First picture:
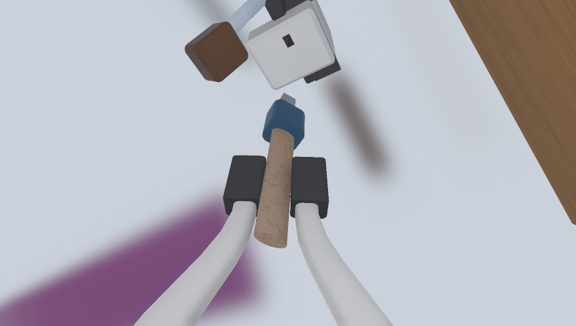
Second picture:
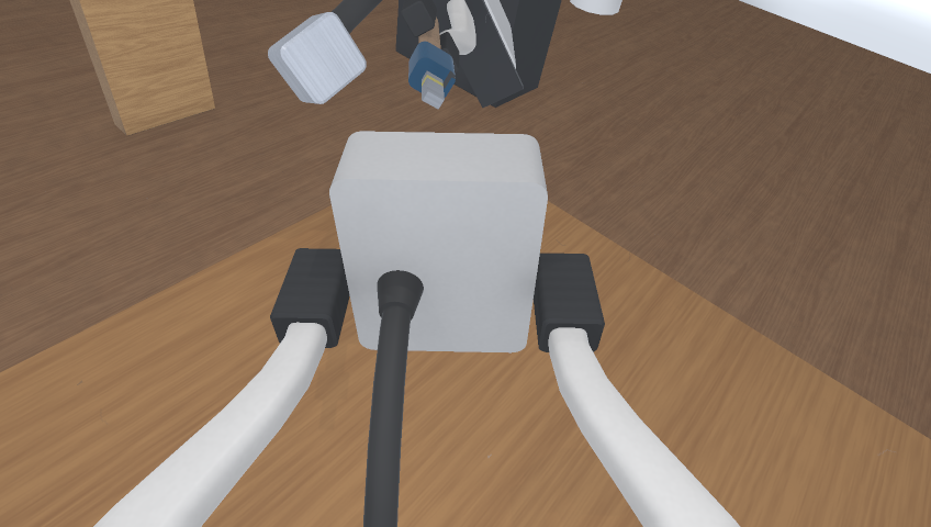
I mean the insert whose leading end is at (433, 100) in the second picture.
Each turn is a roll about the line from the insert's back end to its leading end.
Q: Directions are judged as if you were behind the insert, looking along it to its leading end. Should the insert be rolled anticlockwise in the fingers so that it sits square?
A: yes
